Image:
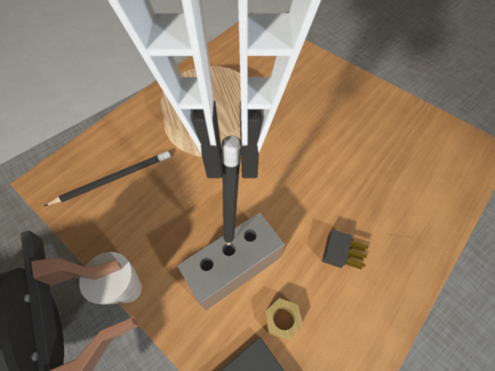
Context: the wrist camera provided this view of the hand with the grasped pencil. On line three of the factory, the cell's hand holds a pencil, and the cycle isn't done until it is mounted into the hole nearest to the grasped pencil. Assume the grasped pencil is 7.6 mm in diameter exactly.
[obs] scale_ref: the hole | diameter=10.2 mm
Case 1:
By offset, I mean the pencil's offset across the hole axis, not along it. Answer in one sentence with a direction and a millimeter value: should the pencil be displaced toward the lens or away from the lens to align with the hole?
It should be displaced 1.2 mm toward the lens.
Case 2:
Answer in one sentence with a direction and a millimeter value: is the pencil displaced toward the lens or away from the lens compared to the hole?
It is displaced 1.2 mm away from the lens.
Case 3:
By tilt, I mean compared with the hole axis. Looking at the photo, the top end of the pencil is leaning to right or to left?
right
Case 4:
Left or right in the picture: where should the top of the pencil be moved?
Left
